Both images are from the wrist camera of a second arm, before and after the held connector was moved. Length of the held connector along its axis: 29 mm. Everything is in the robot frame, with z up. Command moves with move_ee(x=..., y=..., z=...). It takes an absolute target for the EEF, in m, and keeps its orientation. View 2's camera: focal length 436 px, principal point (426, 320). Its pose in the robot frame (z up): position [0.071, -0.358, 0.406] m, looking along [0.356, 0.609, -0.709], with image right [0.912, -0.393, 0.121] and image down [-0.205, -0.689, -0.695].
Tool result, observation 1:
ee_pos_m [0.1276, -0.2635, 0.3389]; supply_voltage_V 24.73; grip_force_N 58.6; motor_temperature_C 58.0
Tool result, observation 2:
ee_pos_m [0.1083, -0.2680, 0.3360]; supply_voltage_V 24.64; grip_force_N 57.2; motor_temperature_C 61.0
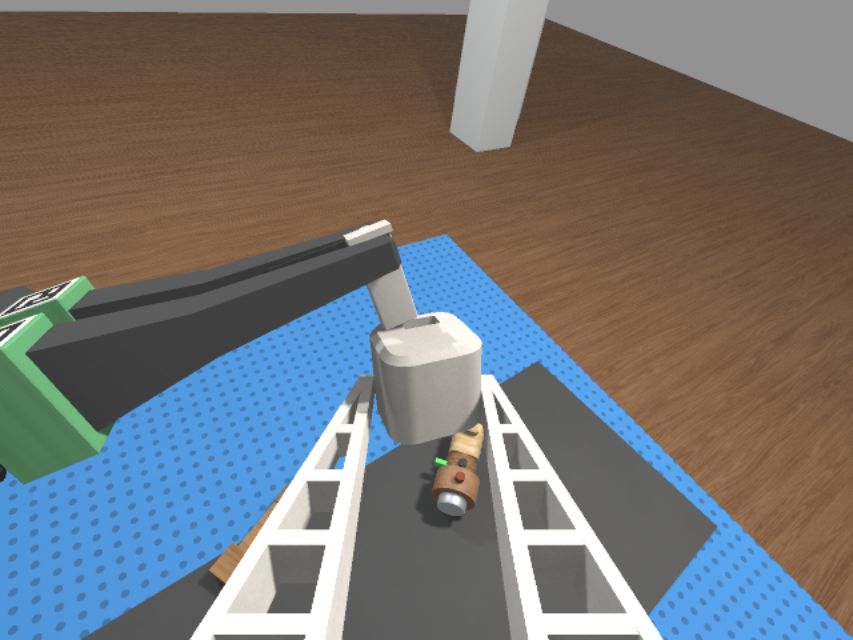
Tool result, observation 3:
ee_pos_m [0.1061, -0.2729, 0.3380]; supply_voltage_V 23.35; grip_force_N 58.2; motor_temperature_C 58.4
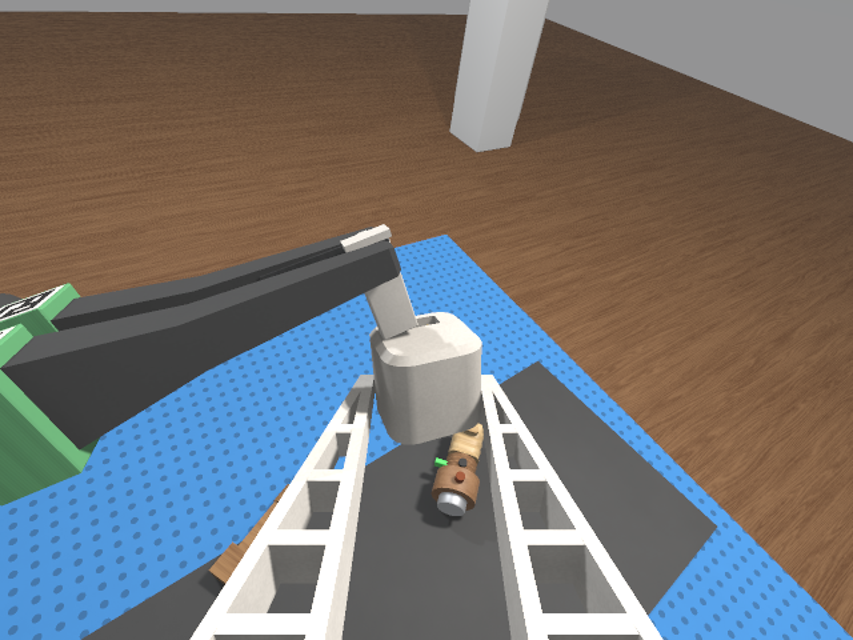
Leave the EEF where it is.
move_ee(x=0.1061, y=-0.2729, z=0.3380)

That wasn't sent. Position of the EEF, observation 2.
[0.1083, -0.2680, 0.3360]

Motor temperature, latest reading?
58.4 C

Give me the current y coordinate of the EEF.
-0.2729 m
